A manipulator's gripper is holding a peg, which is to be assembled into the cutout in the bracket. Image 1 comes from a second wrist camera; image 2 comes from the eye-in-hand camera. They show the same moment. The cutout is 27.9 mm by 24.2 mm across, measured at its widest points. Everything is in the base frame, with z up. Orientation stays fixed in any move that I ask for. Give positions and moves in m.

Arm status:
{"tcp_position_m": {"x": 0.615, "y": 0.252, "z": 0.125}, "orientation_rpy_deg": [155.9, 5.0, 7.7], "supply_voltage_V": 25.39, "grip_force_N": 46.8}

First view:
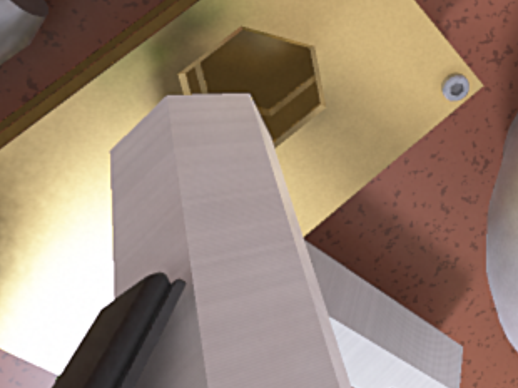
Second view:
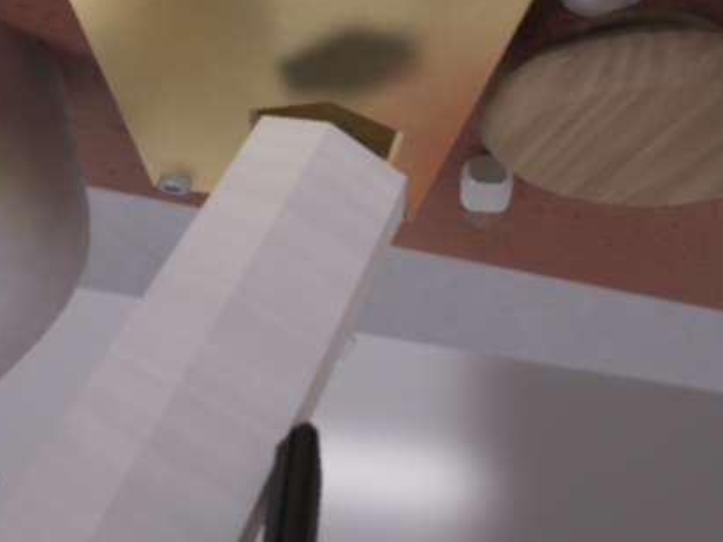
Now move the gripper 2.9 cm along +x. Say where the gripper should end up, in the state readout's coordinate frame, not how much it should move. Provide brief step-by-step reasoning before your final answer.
Now at {"x": 0.615, "y": 0.252, "z": 0.125}
Move by {"x": 0.029, "y": 0.000, "z": 0.000}
x: 0.615 + 0.029 = 0.644
y: 0.252 + 0.000 = 0.252
z: 0.125 + 0.000 = 0.125
So: {"x": 0.644, "y": 0.252, "z": 0.125}
